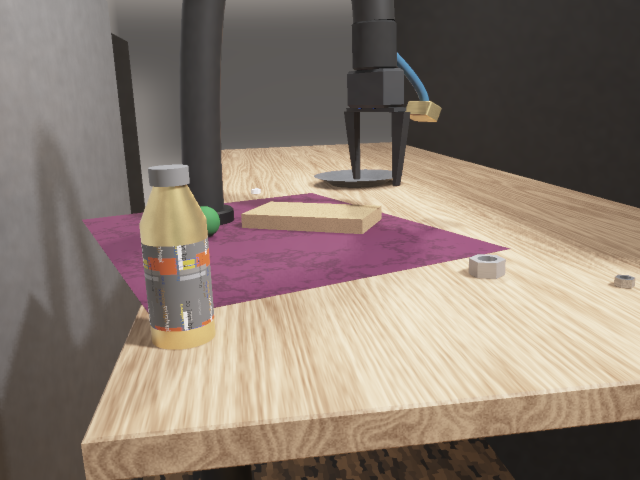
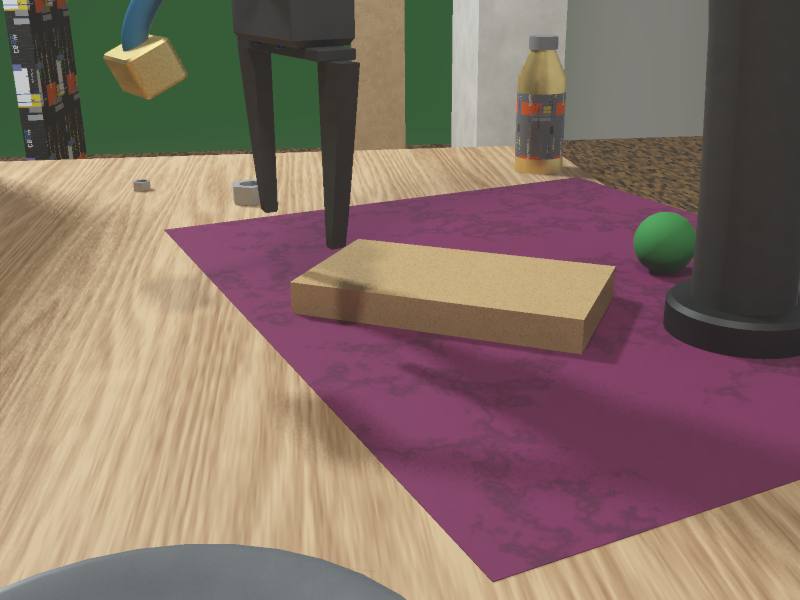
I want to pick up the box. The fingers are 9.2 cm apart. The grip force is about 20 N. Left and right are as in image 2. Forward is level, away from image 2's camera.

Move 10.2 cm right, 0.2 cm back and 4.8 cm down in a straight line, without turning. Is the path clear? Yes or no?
No
